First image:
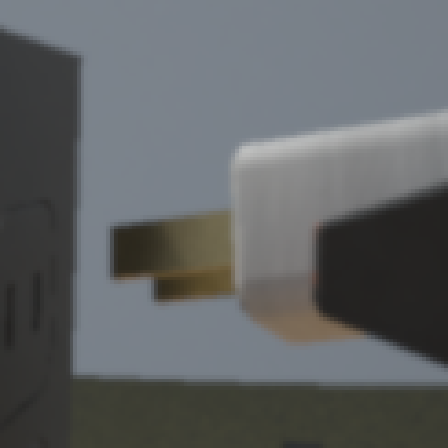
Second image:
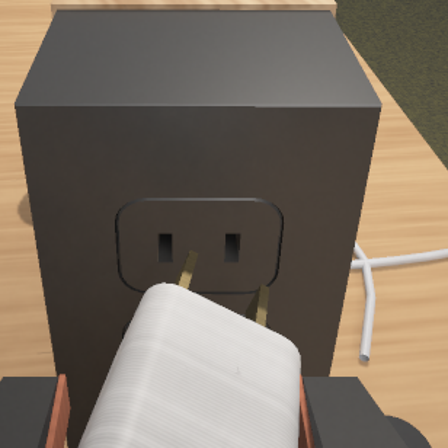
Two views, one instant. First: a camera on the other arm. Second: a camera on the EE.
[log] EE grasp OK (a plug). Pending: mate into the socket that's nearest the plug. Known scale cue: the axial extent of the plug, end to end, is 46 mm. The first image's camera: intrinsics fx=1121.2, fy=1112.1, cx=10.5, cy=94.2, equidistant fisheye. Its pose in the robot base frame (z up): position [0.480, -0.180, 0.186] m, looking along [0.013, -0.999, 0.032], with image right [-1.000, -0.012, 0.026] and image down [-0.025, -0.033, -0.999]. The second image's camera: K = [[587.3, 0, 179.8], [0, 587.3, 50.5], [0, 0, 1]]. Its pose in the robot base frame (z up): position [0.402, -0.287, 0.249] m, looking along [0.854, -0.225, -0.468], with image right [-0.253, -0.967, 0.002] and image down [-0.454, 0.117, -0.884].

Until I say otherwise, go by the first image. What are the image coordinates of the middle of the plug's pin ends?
(133, 266)
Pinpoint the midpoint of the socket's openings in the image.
(24, 309)
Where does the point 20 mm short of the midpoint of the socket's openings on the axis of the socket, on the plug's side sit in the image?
(193, 319)
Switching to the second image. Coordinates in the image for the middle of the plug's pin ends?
(222, 281)
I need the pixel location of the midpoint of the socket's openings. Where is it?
(198, 248)
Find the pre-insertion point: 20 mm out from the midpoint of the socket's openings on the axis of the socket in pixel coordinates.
(202, 344)
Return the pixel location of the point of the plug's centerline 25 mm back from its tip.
(193, 410)
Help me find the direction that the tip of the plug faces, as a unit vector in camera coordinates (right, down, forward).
[0.22, -0.29, 0.93]
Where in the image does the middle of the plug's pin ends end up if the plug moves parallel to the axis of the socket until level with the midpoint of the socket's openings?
(218, 227)
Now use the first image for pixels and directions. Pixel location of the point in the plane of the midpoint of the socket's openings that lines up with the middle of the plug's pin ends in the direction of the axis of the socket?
(32, 261)
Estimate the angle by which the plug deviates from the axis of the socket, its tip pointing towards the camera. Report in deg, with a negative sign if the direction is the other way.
-14
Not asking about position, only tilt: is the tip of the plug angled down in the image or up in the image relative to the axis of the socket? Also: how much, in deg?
Down, 8°
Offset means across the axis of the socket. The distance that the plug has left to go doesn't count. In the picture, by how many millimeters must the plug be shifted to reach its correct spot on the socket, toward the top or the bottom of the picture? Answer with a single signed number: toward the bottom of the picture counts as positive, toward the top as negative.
+6 mm
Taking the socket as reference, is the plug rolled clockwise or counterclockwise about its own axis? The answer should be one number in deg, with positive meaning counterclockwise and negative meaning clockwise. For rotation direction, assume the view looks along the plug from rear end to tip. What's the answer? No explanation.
-20
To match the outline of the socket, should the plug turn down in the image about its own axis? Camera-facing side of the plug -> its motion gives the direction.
Yes
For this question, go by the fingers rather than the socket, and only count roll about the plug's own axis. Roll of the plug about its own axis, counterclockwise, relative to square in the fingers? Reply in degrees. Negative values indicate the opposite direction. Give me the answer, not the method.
-21
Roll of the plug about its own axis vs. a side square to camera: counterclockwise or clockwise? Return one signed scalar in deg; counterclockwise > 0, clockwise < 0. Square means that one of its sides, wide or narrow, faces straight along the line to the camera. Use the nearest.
-16
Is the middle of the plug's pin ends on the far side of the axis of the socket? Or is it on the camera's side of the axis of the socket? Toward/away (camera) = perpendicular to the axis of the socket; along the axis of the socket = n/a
Far side
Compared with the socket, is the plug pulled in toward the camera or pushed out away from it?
Pushed out
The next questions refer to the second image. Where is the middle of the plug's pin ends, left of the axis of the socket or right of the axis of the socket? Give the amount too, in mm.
Right, 4 mm
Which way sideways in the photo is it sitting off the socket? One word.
right
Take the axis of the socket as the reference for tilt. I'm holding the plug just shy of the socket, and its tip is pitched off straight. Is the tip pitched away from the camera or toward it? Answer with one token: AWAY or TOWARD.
AWAY
